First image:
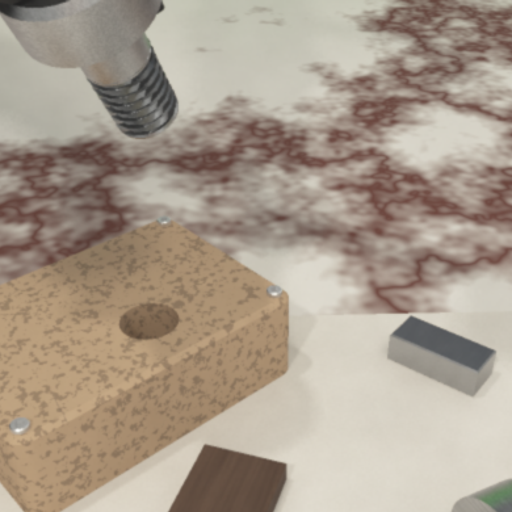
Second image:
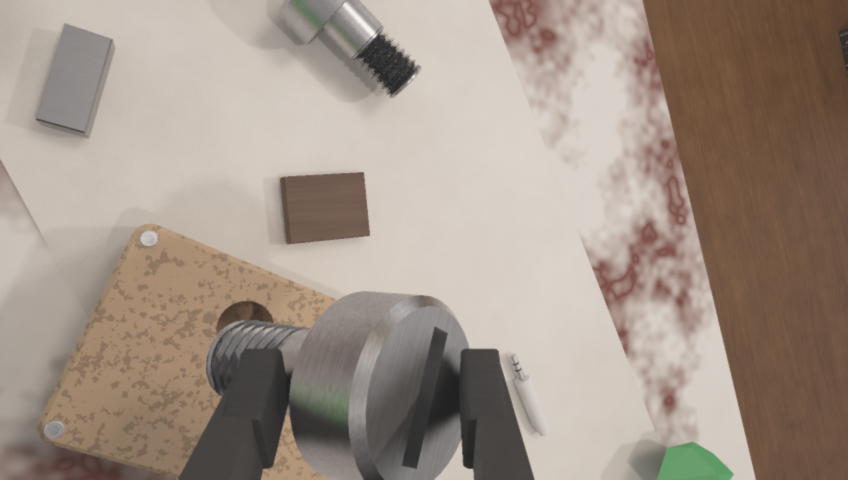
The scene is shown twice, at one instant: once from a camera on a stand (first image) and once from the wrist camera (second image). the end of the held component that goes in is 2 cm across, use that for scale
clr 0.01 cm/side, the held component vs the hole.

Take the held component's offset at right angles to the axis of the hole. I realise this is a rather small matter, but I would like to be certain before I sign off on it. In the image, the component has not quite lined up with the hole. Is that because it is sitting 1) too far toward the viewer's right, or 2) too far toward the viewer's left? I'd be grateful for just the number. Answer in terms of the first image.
1
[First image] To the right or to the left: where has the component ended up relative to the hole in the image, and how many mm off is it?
To the right, 7.4 mm
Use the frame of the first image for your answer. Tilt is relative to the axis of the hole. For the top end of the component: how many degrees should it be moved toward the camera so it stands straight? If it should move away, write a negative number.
-25°
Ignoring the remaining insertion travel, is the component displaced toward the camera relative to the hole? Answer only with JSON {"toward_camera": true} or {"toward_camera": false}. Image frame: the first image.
{"toward_camera": false}
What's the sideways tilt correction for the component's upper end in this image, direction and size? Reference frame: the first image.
Right, 17°
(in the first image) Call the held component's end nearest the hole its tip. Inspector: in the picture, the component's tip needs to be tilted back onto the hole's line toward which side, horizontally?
Left
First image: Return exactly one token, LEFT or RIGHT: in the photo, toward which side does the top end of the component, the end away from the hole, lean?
LEFT
